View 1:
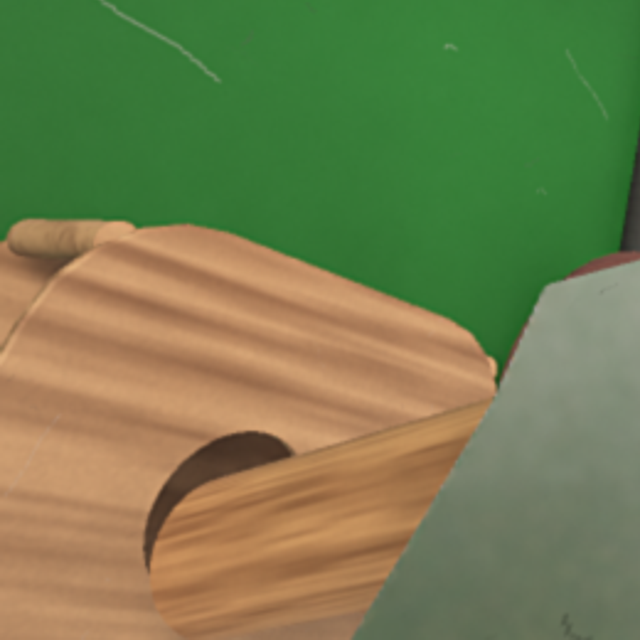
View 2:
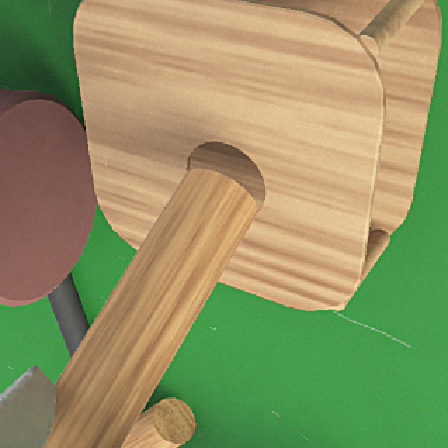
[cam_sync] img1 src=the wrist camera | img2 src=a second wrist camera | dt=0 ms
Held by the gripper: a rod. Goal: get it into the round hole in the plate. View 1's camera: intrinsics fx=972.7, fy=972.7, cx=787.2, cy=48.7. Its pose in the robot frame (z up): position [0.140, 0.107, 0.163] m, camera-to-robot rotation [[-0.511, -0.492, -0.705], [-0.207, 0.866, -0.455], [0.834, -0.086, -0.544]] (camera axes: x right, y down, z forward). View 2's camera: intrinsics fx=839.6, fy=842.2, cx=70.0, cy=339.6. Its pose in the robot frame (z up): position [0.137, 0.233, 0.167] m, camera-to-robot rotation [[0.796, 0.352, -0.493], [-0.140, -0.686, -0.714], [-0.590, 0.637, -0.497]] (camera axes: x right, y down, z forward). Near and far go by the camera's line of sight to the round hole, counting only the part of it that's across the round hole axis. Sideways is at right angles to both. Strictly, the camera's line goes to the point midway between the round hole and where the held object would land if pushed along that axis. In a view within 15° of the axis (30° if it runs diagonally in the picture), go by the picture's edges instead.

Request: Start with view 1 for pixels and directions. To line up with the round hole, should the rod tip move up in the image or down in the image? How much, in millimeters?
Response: Up, 4.1 mm
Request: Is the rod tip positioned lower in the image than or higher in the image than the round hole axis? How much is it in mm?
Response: Lower, 4.1 mm
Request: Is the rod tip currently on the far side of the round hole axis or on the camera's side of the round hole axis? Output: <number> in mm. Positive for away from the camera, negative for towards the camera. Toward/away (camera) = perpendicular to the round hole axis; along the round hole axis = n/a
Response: -3.4
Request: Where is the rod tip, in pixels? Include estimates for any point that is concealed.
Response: (226, 556)
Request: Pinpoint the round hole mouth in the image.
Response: (230, 515)
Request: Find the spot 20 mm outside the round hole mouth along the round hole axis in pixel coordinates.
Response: (319, 544)
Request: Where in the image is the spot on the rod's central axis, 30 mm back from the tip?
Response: (405, 511)
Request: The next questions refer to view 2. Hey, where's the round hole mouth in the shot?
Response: (225, 181)
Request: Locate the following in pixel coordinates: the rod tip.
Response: (220, 196)
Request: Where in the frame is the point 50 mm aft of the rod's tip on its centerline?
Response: (102, 390)
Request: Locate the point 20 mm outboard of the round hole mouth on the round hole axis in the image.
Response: (178, 232)
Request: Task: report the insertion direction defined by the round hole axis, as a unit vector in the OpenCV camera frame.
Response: [0.59, -0.64, 0.50]
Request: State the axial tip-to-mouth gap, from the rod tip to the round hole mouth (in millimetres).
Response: 9.3 mm
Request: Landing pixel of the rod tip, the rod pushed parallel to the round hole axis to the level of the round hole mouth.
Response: (241, 172)
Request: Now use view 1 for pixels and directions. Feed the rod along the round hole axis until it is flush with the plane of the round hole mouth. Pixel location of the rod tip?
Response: (187, 541)
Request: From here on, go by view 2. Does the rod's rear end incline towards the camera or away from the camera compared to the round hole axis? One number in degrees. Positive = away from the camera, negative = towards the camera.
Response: 15
